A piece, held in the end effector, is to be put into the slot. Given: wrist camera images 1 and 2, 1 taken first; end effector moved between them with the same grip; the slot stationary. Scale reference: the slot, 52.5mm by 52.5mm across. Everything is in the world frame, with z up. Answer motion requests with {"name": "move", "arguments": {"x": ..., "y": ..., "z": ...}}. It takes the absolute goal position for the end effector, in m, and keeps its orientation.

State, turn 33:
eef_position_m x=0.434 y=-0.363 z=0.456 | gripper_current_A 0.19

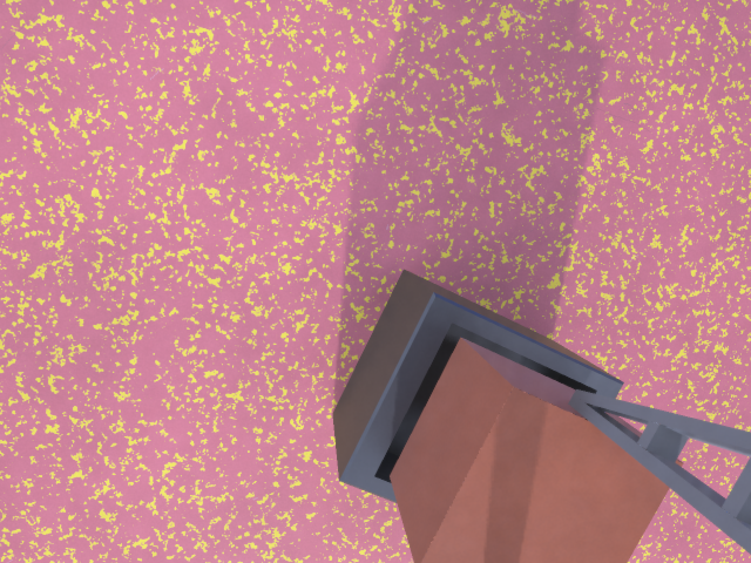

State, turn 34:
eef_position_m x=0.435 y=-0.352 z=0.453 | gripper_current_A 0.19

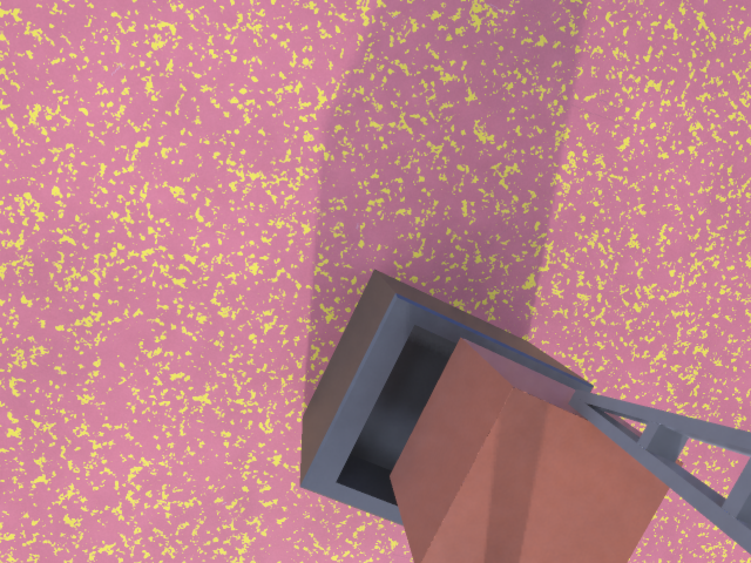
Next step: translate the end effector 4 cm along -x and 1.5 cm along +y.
{"name": "move", "arguments": {"x": 0.395, "y": -0.337, "z": 0.453}}
